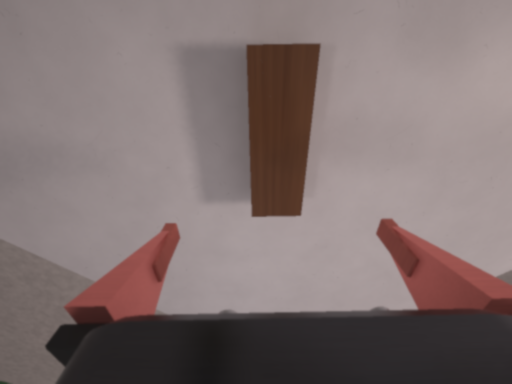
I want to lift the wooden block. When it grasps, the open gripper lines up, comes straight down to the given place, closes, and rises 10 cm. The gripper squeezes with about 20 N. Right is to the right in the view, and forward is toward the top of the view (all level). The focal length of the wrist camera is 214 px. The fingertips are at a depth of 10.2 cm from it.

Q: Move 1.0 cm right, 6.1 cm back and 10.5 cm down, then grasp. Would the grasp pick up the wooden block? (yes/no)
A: yes

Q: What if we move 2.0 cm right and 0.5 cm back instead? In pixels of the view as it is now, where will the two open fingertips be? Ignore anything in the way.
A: (220, 237) and (414, 233)

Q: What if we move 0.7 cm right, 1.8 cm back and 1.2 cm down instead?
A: (203, 240) and (369, 237)

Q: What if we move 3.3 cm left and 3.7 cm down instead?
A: (144, 191) and (295, 188)

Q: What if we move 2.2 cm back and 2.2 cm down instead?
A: (196, 233) and (349, 230)

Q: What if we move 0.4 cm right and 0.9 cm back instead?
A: (190, 244) and (380, 240)

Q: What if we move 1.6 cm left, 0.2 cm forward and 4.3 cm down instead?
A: (174, 183) and (321, 180)

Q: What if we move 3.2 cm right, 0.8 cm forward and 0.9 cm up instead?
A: (245, 230) and (470, 225)

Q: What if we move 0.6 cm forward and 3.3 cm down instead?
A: (193, 186) and (352, 183)
